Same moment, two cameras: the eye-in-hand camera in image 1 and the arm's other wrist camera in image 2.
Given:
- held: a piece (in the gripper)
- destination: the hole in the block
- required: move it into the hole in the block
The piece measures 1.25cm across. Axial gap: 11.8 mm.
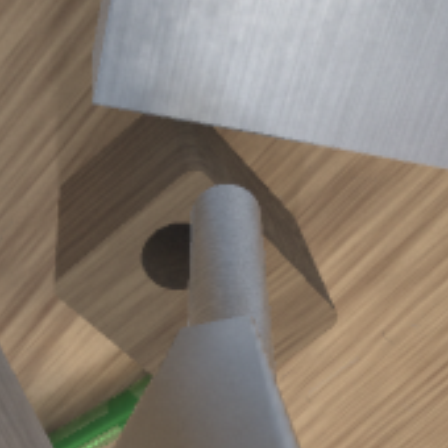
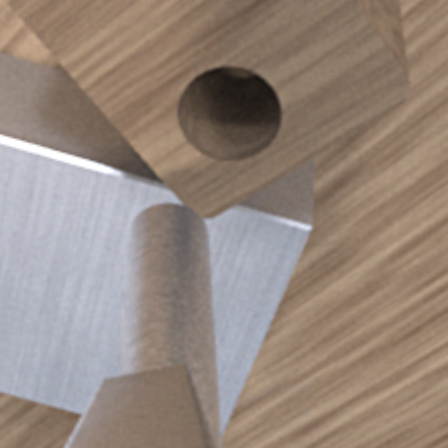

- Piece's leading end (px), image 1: (225, 215)
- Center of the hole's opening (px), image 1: (180, 257)
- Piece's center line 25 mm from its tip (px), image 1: (228, 296)
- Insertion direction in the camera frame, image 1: [-0.12, -0.55, 0.83]
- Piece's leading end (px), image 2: (168, 239)
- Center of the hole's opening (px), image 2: (229, 115)
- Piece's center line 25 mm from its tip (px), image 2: (168, 337)
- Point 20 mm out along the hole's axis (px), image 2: (217, 183)
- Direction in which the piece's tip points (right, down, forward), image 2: [0.02, -0.61, 0.79]
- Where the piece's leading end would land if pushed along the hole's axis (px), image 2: (177, 198)
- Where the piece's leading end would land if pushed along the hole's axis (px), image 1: (217, 186)
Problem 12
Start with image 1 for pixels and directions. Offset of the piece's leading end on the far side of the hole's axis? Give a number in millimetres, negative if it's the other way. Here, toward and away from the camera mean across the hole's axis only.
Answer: -13.4
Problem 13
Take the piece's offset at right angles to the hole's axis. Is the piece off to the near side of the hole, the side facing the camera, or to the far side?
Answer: near
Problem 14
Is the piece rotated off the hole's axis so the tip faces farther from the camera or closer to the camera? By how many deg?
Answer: Closer, 1 degree
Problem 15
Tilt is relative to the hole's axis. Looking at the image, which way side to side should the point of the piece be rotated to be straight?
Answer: Left
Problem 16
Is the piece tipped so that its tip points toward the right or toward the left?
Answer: Its tip points toward the right.
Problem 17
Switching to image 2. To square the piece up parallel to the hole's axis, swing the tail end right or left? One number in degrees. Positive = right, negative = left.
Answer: -7
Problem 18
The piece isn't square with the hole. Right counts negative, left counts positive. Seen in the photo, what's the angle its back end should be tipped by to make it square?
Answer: 7°
